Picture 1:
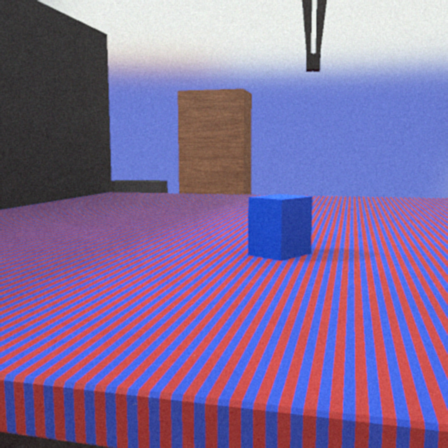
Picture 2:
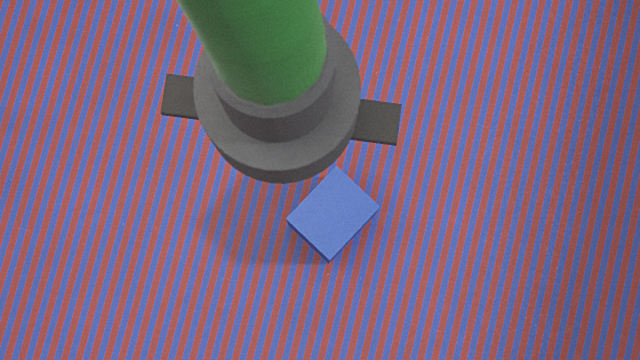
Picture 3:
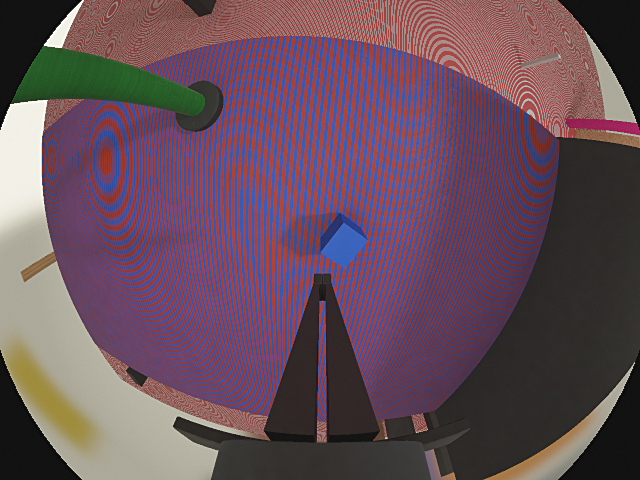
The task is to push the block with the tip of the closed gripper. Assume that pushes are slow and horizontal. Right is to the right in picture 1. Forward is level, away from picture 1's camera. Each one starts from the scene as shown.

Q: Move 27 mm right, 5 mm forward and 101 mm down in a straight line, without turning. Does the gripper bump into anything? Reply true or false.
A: false

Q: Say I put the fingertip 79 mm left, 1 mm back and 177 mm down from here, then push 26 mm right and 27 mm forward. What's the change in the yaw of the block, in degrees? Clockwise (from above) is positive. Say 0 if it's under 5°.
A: 28

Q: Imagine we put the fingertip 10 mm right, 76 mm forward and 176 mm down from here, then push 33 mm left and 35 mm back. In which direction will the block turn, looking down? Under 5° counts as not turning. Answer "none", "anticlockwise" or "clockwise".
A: anticlockwise

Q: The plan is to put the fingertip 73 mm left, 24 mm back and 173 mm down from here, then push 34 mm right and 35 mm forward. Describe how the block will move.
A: It slides along with almost no turn.

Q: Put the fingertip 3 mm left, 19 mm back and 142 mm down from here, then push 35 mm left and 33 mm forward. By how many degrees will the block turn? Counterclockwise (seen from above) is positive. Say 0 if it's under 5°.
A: -40

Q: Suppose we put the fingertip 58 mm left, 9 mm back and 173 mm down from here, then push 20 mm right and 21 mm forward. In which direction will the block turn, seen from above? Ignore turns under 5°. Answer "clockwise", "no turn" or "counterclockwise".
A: no turn

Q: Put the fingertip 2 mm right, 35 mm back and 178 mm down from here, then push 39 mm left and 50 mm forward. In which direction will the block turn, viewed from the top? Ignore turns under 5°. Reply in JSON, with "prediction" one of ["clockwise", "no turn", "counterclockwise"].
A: {"prediction": "clockwise"}

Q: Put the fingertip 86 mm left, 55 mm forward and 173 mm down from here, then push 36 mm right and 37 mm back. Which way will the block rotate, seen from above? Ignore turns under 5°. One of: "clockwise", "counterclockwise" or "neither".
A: counterclockwise

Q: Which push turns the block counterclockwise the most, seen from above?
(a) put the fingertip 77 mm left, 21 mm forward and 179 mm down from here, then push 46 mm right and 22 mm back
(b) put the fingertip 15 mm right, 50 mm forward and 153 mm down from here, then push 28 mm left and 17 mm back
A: (a)

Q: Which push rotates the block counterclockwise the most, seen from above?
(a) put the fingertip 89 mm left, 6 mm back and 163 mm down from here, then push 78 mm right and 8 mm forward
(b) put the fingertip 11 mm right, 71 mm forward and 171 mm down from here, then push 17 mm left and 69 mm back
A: (a)

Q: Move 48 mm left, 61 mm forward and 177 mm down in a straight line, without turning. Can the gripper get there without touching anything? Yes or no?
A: No
